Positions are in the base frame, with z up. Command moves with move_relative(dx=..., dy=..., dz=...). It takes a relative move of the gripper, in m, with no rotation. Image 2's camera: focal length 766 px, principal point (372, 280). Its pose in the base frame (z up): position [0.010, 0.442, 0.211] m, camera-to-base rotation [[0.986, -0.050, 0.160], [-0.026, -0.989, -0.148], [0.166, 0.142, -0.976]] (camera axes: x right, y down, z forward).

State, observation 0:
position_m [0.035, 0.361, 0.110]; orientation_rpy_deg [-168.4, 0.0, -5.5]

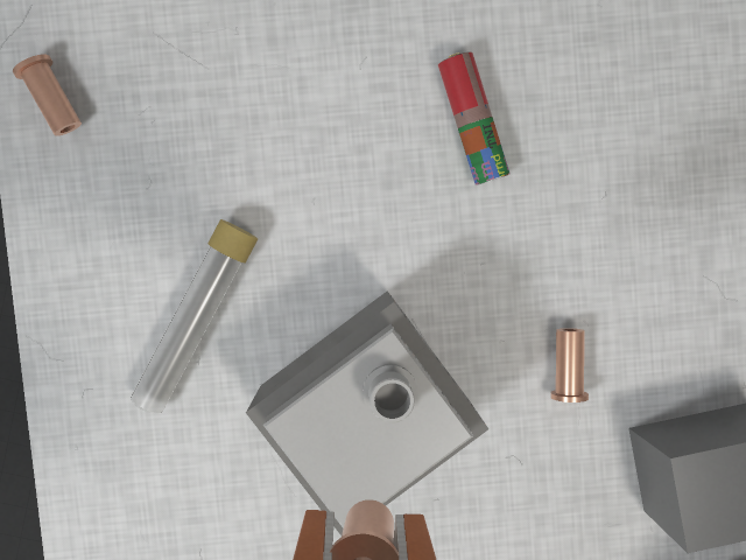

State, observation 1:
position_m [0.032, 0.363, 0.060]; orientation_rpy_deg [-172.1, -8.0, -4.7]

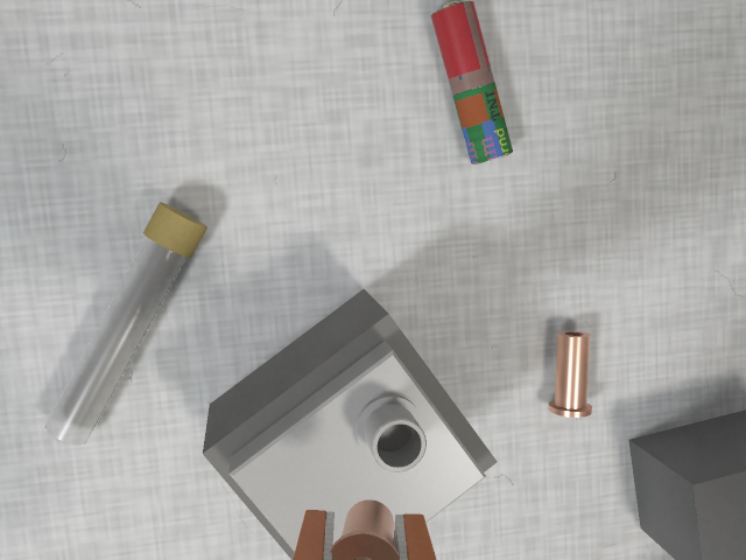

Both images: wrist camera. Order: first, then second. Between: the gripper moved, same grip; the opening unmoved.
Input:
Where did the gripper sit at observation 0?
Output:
[0.035, 0.361, 0.110]

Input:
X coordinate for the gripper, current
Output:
0.032

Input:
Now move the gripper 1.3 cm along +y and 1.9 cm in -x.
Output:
move_relative(dx=-0.019, dy=0.013, dz=0.000)
